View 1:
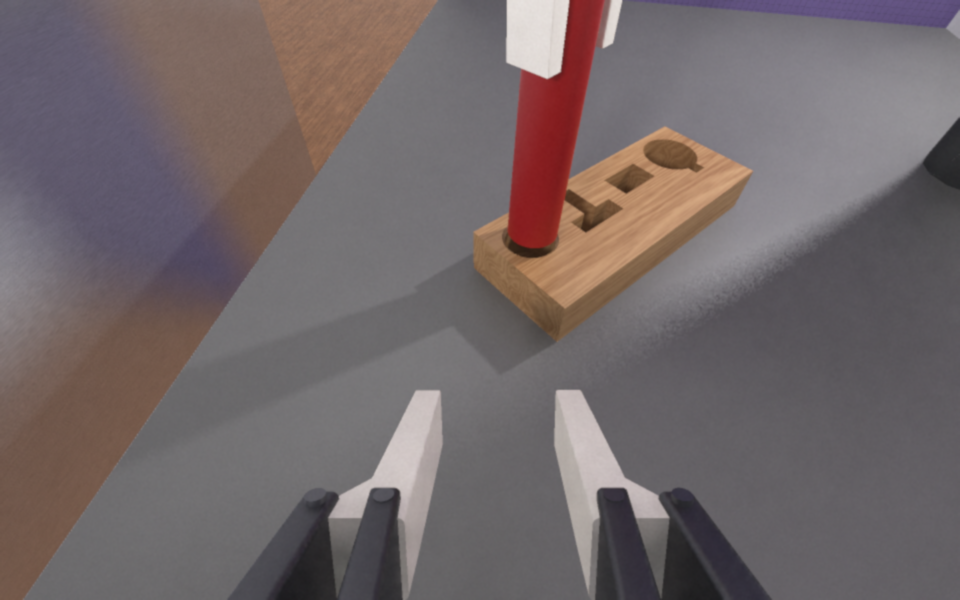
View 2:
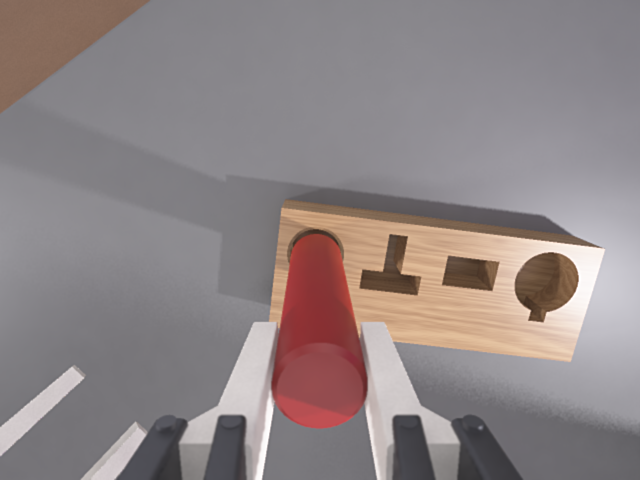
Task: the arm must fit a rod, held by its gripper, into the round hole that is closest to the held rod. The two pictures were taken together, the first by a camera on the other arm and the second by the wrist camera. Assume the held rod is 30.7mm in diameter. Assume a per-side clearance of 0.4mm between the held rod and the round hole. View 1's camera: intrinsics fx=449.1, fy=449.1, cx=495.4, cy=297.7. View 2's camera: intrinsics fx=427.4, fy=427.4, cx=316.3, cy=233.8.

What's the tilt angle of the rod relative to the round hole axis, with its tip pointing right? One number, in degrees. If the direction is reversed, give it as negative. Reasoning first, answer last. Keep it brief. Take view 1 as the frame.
Tip at [532, 232]
50 mm back along its center line: [542, 161]
If it were straight, that would be at [540, 161]
The difference has a component of 1.5 px right
At about 1.91 px/mm, that's 1.5 / 1.91 = 0.8 mm
Its rear end leans asin(0.8 / 50) = 1° that way, so its tip points left
Answer: -1
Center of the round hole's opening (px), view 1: [530, 237]
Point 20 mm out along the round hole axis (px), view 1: [533, 212]
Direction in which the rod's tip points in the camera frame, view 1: [-0.04, 0.63, 0.77]
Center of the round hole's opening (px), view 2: [315, 254]
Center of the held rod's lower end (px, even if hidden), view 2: [316, 257]
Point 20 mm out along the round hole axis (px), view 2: [315, 264]
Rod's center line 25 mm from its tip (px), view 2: [316, 271]
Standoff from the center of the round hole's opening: 4.3 mm
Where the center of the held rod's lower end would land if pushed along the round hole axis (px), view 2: [316, 255]
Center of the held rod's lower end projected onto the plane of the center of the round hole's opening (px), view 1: [531, 238]
